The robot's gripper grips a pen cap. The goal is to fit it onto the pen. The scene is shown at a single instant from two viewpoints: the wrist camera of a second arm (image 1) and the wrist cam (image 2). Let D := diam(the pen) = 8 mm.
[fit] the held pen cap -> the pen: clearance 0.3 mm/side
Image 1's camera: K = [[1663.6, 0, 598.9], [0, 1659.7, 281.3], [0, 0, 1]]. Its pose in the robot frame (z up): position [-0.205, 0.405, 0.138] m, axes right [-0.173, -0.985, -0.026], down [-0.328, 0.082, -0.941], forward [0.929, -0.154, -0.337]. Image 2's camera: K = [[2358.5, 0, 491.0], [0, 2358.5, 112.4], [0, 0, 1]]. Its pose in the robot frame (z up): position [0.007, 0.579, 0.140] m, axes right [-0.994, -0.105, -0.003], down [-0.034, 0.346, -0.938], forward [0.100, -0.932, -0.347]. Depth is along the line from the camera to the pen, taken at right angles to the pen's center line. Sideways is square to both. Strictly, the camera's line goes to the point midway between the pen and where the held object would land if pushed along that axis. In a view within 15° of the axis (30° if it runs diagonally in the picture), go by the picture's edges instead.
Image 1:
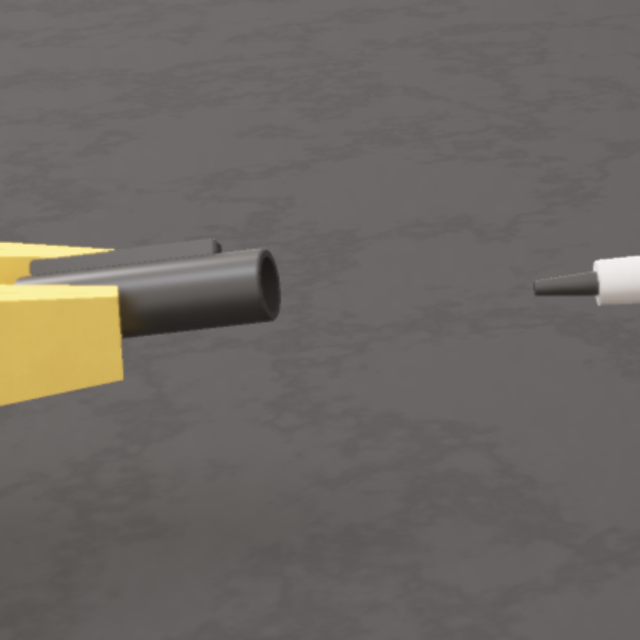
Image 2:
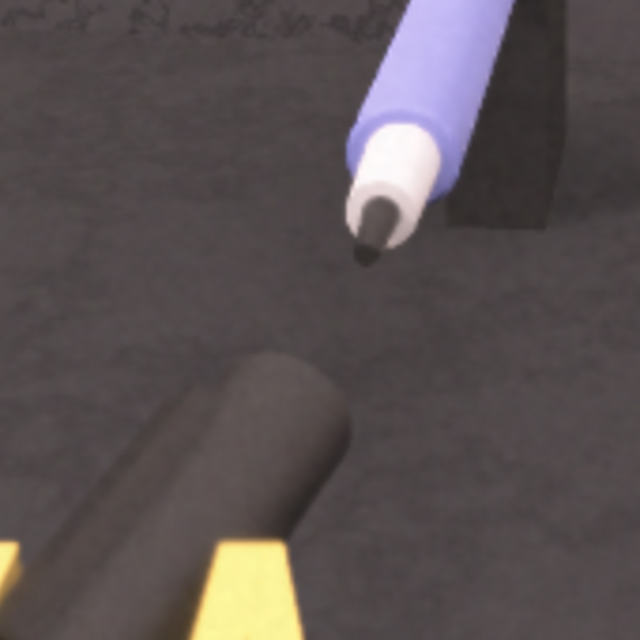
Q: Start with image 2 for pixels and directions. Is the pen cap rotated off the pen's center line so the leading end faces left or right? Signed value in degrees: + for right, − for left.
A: 9.7

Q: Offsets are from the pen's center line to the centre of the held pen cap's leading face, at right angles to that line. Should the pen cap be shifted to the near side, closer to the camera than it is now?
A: No

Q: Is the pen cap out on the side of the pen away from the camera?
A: No

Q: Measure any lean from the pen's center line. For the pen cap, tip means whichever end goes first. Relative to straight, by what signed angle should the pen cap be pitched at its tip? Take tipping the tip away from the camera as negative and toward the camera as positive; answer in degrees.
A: -10.9°

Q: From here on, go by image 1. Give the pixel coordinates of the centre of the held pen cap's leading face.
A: (270, 284)

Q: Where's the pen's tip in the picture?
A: (534, 288)

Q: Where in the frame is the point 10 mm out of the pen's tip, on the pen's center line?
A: (471, 293)

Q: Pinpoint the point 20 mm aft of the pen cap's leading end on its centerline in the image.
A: (144, 299)

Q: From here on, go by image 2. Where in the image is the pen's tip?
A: (365, 255)

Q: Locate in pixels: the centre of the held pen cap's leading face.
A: (286, 412)

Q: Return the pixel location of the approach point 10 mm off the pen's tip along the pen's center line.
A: (348, 298)

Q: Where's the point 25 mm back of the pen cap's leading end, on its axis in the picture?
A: (145, 605)

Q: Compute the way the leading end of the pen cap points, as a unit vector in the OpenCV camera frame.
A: [0.32, -0.43, 0.84]

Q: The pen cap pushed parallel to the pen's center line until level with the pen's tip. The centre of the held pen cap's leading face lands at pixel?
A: (366, 213)

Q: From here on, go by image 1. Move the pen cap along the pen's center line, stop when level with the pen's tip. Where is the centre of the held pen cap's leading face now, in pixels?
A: (533, 263)
